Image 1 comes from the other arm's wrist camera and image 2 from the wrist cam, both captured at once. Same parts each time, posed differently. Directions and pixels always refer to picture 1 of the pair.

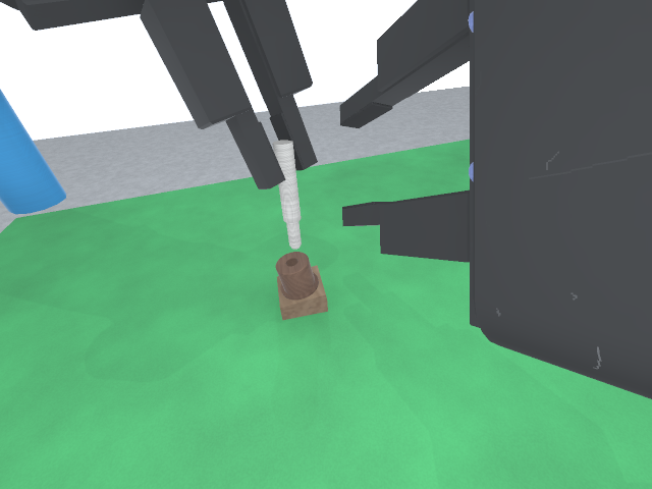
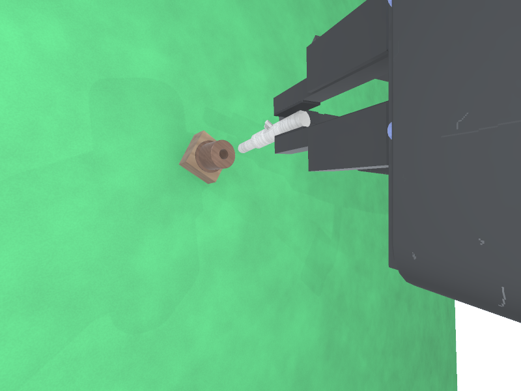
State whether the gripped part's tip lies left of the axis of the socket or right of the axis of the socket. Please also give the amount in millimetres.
Right, 4.6 mm
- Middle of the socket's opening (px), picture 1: [291, 262]
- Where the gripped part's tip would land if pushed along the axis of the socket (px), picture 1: [301, 263]

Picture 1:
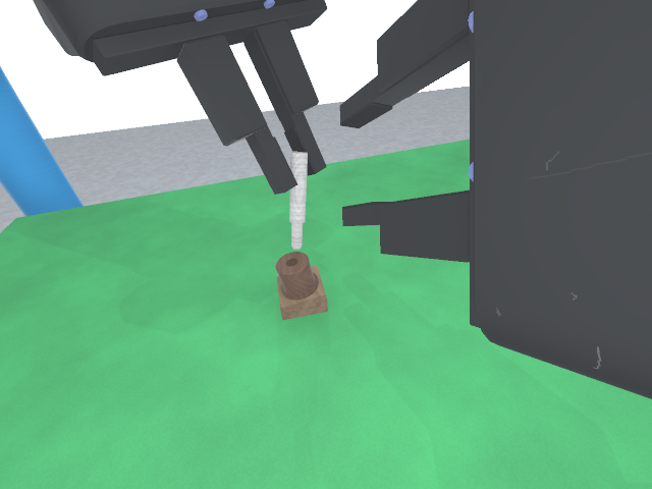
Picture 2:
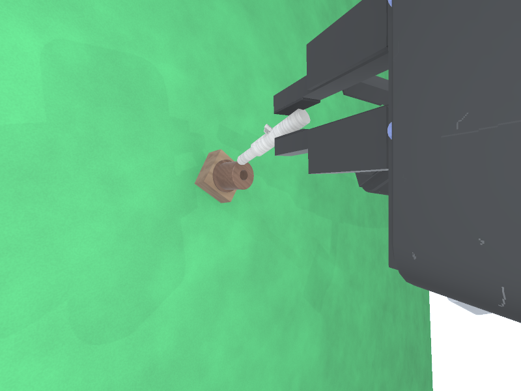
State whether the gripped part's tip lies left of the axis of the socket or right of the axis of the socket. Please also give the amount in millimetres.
Right, 5.0 mm
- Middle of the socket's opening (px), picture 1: [291, 262]
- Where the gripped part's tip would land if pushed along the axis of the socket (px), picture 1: [297, 250]

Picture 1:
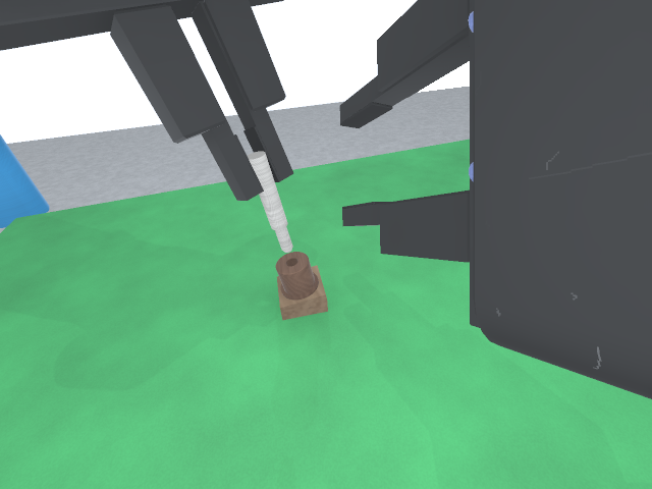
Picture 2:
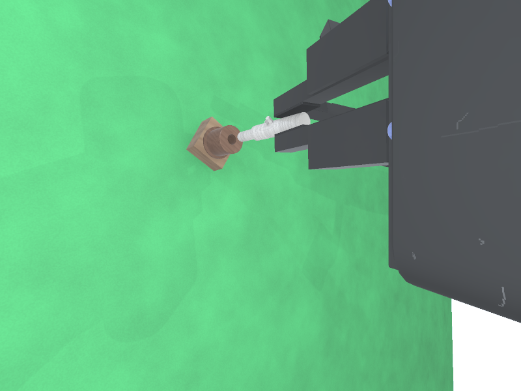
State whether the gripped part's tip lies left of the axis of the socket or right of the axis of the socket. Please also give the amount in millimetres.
Right, 0.2 mm
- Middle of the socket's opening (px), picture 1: [291, 262]
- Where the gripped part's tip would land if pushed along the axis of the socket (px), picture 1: [292, 262]
